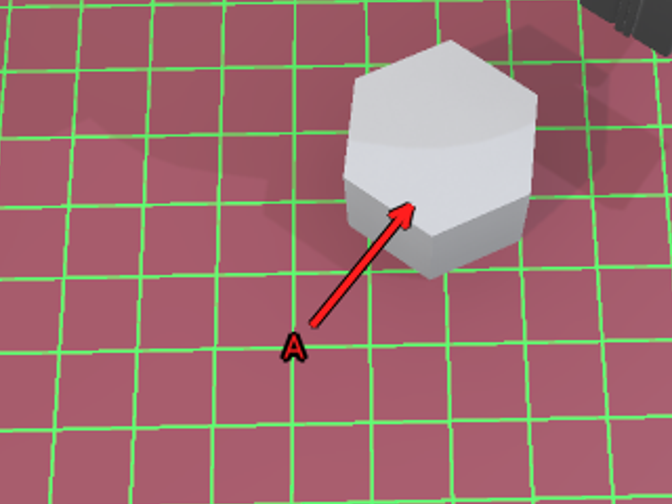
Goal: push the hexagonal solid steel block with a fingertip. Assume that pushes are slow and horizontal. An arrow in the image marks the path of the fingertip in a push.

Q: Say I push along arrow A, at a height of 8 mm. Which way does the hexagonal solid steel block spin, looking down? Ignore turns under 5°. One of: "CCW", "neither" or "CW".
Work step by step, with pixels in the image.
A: The push goes from [313, 324] to [409, 207].
In the image, it goes mostly up.
The center of mass is at [440, 161]. Projected to the push's height, it's at [439, 171].
The push's line passes through the center of mass.
Pushing up, through the center of mass, slides it with almost no turn.
Answer: neither
